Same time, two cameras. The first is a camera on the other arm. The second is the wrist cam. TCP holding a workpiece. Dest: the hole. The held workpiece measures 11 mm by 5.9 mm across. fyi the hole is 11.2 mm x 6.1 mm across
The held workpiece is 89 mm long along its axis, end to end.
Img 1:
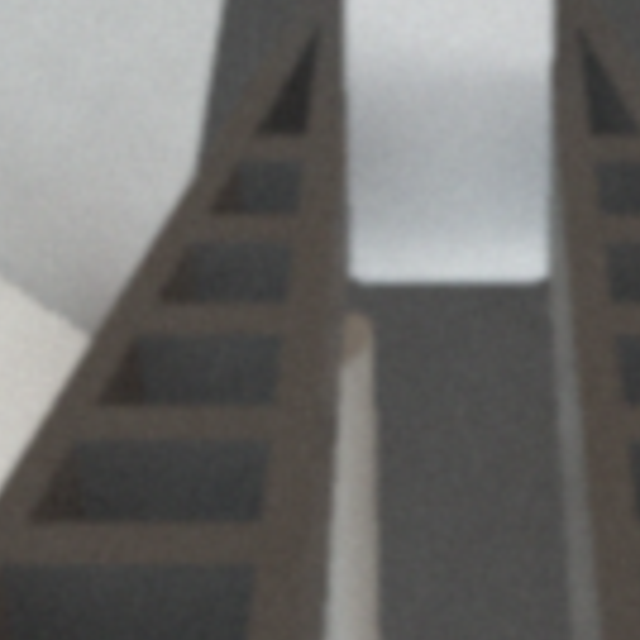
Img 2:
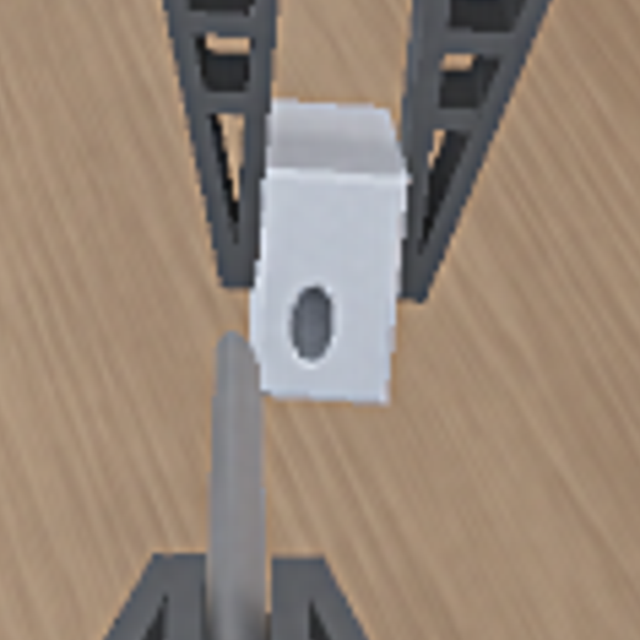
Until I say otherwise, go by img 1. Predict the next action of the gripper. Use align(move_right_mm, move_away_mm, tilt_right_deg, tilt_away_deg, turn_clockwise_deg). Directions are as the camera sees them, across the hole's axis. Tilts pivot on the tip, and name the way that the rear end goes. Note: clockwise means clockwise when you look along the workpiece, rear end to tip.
align(10.5, 0.1, 0, 0, 16)

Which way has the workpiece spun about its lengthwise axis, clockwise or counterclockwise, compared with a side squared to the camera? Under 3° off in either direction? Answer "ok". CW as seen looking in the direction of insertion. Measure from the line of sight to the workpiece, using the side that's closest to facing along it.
counterclockwise
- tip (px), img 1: [344, 339]
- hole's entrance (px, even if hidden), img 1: [433, 168]
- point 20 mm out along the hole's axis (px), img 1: [434, 319]
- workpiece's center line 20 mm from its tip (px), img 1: [347, 480]
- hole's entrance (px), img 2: [312, 325]
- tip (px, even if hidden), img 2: [237, 369]
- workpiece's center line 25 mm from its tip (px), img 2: [237, 439]
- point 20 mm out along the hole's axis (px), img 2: [317, 372]
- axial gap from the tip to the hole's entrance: 22.3 mm
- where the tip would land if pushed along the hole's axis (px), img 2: [238, 317]
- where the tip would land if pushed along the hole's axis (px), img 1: [340, 170]

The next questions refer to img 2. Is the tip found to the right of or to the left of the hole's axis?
left

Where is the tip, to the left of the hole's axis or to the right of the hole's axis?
left
